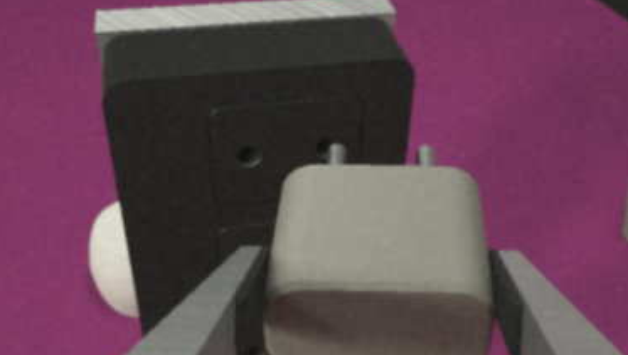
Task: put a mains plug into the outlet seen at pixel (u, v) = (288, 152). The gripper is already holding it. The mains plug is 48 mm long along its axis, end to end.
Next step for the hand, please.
Swing the mains plug's rear end 15.9° right and 4.2° away from the camera, pivoting on its leading end. Turn it 3.3° clockwise, as seen from its rear end. Shift the mains plug 20 mm left and 9 mm away from the camera. Then slide it straight in.
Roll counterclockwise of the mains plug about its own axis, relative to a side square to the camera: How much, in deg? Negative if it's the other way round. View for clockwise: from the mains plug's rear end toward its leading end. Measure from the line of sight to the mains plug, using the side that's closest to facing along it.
0.0
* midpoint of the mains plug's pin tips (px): (381, 151)
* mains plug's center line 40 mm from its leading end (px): (379, 295)
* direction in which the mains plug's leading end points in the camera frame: [0.01, -0.59, 0.81]
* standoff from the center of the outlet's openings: 22 mm
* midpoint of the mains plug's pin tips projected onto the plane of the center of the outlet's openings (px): (356, 96)
